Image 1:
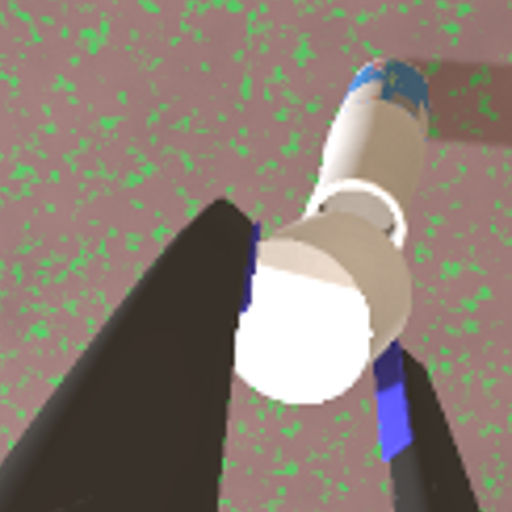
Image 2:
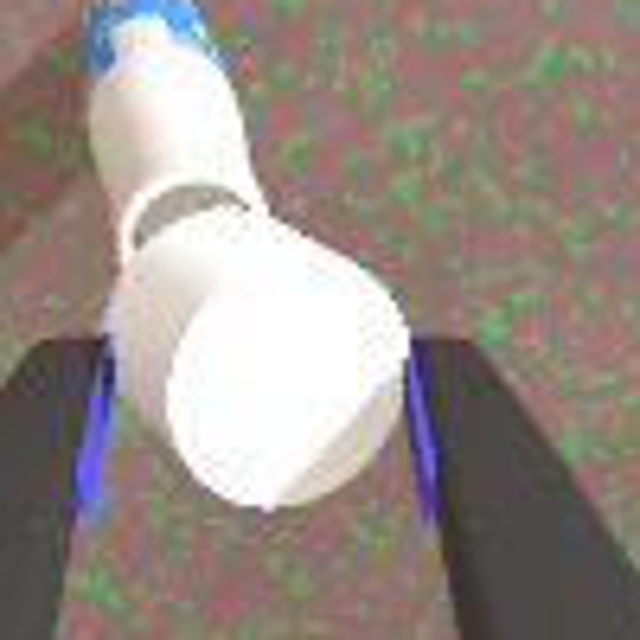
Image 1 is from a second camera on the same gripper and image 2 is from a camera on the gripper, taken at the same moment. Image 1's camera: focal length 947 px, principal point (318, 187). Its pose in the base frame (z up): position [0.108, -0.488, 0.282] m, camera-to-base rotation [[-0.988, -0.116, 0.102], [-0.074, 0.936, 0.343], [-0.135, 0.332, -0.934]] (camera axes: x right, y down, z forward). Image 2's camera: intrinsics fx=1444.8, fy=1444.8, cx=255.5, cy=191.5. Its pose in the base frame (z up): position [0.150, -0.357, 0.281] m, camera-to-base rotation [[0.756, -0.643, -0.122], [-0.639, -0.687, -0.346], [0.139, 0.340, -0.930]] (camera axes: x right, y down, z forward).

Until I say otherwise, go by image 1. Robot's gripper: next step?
Swing the gripped workpiece's rear end 17° right and 3° to the far side, pivoting on its leading end. Shift the gripped workpiece 0.5 mm to the near side. Then push it straight on.
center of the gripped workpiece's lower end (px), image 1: (339, 284)
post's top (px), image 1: (354, 228)
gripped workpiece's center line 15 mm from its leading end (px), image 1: (302, 312)
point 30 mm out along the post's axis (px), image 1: (336, 296)
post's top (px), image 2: (195, 243)
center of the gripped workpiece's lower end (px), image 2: (216, 322)
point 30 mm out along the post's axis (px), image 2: (224, 348)
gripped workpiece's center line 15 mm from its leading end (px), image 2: (273, 367)
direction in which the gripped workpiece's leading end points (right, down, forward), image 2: [-0.40, -0.22, 0.89]
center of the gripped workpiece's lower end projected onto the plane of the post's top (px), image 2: (194, 239)
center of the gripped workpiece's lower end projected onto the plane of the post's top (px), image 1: (353, 230)

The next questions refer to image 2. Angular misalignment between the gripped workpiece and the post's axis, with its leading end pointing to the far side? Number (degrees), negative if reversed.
2
